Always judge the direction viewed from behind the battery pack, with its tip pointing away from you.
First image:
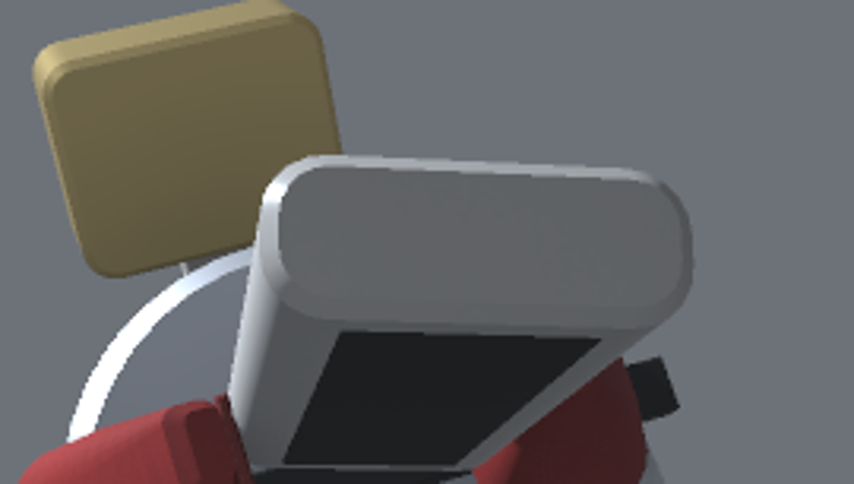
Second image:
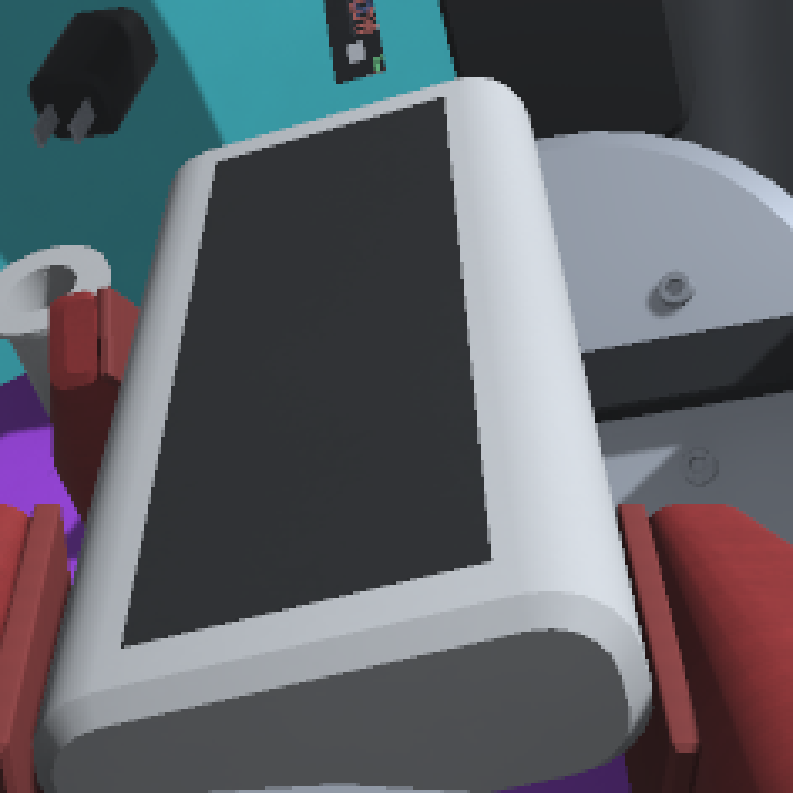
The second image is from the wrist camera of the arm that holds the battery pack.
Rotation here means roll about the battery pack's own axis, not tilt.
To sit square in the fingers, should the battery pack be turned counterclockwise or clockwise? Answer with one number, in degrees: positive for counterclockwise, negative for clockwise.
-17

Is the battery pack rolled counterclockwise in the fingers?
Yes

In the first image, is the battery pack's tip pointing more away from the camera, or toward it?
Toward
